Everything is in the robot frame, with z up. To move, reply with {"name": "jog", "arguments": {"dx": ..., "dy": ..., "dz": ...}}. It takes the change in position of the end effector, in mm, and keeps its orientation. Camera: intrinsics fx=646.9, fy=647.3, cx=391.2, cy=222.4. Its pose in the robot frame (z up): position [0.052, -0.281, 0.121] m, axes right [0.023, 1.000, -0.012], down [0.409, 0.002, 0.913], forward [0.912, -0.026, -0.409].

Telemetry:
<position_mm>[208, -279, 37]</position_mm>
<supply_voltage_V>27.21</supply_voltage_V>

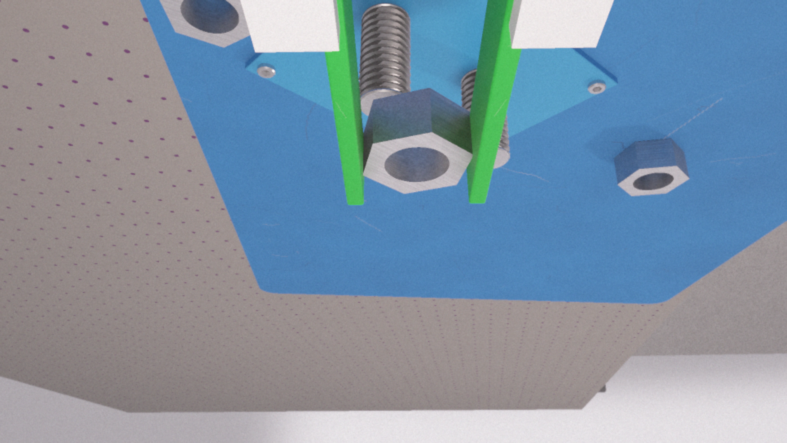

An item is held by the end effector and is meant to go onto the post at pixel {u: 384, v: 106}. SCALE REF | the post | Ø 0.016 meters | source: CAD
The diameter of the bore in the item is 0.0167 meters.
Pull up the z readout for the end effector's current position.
37 mm
